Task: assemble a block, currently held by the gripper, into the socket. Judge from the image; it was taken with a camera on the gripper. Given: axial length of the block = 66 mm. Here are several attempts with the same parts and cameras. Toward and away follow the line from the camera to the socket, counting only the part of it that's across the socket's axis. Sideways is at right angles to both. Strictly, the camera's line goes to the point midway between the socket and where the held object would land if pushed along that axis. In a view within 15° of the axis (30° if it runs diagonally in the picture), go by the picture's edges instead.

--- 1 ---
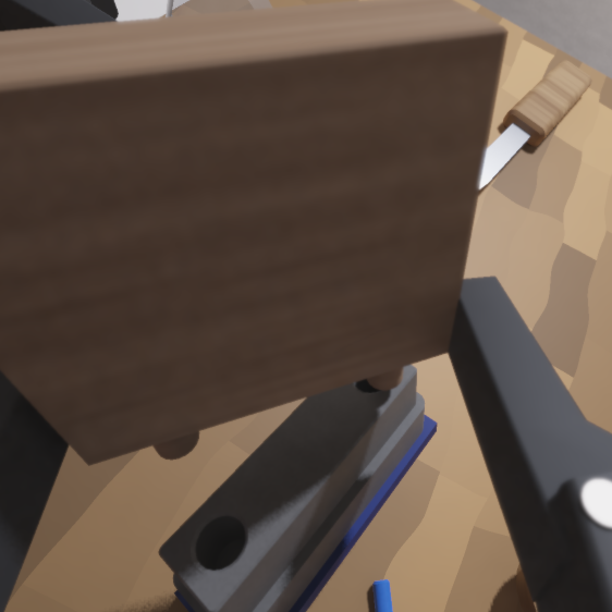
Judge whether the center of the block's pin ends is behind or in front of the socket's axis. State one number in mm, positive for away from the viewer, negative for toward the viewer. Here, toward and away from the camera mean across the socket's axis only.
7.1
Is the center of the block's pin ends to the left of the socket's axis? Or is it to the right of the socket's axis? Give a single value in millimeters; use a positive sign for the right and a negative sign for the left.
-0.7
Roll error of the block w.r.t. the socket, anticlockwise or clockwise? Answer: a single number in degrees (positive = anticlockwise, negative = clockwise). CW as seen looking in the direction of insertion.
-31
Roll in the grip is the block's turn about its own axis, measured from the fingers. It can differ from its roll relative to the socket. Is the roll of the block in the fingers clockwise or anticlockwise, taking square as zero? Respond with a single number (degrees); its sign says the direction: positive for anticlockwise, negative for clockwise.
12

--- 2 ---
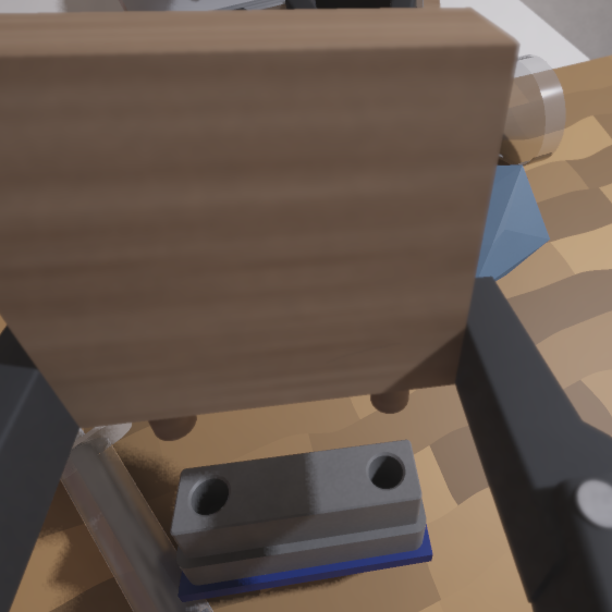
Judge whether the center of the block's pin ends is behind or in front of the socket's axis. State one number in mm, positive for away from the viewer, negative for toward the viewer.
0.0
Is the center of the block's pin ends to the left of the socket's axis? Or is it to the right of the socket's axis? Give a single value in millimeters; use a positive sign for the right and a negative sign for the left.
0.0
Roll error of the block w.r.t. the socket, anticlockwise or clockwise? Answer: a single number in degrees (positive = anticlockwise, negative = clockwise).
0
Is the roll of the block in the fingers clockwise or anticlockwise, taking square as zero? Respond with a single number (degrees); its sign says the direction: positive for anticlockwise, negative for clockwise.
0

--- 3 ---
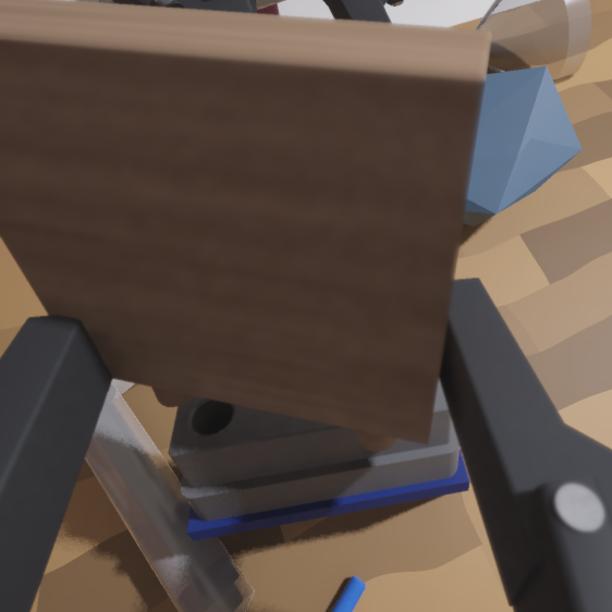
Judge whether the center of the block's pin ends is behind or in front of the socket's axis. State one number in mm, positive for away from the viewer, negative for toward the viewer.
-2.2
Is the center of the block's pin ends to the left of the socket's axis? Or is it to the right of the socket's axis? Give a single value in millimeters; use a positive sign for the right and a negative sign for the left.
-7.6
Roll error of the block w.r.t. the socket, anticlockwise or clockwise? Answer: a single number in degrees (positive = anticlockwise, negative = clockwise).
-21
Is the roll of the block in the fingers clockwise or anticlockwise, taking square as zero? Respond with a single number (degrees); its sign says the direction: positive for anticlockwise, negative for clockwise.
-21

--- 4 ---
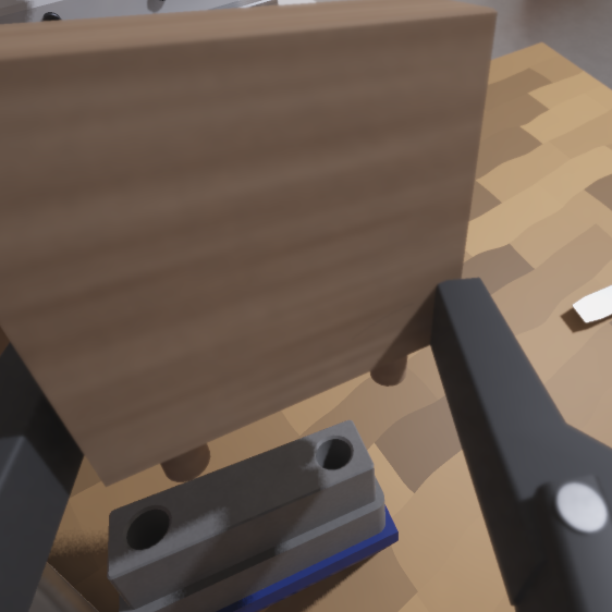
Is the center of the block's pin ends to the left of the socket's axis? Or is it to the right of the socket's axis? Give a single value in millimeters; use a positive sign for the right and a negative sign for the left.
12.9
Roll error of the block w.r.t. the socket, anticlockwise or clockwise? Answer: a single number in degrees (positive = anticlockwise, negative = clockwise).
6
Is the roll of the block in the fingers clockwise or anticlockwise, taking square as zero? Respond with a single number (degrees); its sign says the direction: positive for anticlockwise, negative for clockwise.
21

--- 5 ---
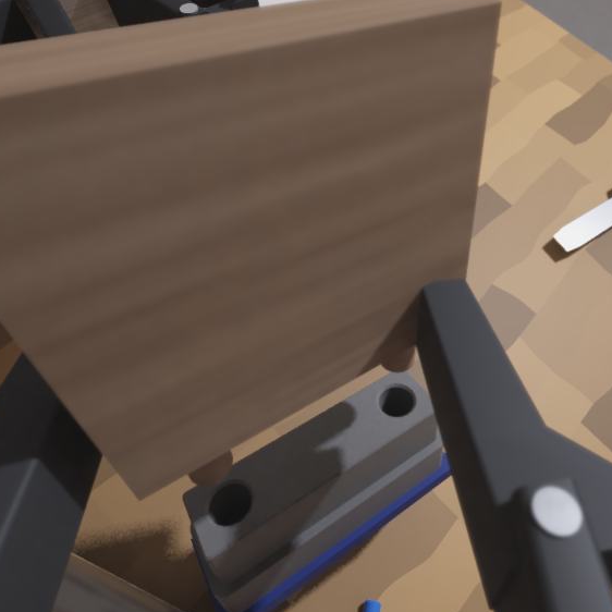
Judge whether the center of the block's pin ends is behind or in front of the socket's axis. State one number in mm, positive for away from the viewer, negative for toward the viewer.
-0.2
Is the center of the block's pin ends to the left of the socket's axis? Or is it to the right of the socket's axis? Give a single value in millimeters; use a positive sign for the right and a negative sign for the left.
0.1
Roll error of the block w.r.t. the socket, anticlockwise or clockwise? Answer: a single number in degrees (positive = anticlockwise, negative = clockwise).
0
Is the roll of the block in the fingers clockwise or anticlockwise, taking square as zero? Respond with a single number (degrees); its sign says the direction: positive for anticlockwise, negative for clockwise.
26

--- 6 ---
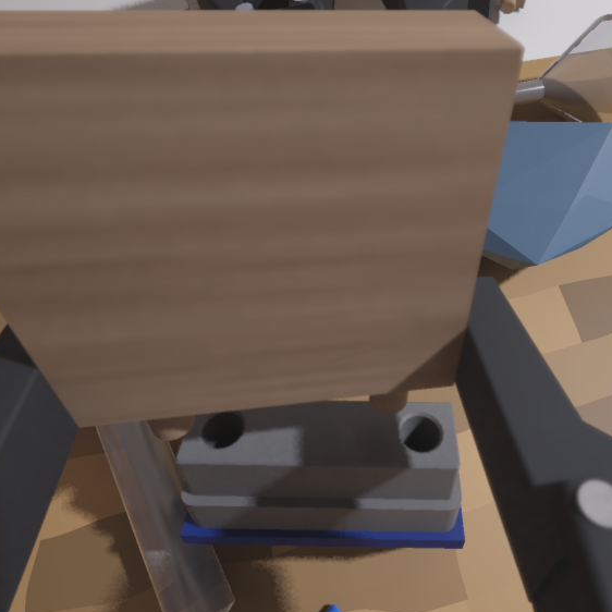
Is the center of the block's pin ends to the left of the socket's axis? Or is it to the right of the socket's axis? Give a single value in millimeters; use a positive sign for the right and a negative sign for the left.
-6.4
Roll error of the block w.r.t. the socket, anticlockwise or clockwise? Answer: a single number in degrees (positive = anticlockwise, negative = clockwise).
9
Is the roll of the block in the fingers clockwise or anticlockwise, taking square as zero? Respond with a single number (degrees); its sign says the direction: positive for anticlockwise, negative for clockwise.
0

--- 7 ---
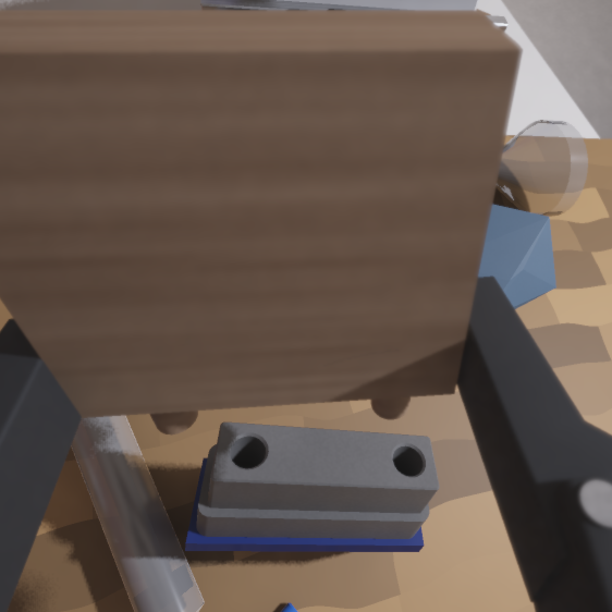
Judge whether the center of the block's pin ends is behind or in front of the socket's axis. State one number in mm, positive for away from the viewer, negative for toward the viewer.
-11.0
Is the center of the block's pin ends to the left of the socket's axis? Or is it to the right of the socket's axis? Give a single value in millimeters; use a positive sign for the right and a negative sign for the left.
-12.3
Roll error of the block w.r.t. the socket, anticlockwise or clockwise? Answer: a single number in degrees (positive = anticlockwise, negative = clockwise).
0
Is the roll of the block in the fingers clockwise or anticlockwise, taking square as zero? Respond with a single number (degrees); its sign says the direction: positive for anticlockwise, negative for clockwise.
-4
